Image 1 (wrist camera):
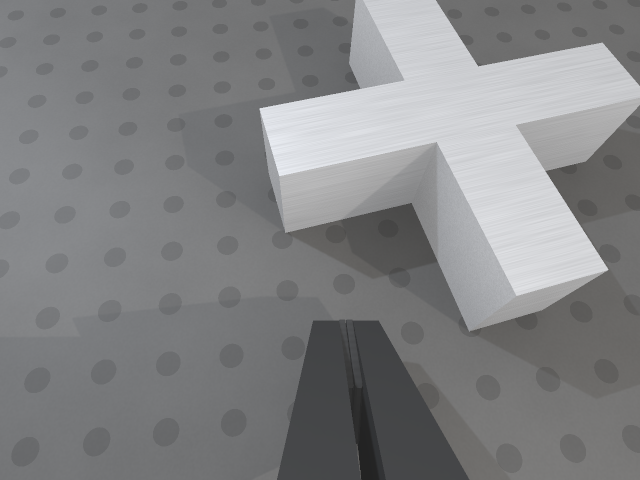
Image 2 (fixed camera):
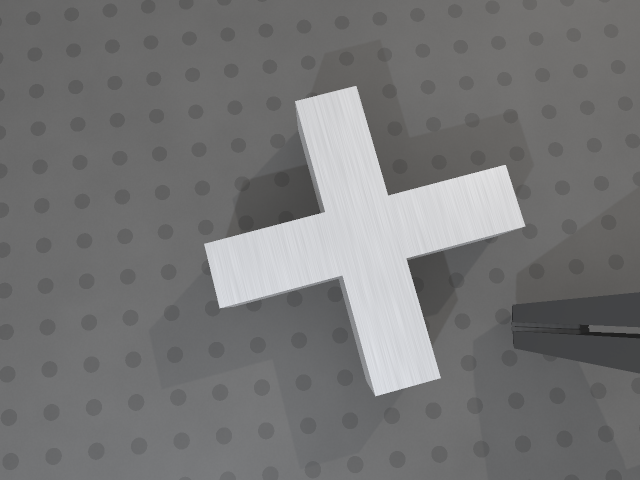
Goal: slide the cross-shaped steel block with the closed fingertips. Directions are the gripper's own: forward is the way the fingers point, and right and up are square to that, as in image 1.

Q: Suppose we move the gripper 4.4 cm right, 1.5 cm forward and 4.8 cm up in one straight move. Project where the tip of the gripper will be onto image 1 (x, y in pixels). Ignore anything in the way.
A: (507, 167)

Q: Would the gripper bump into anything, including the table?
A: Yes
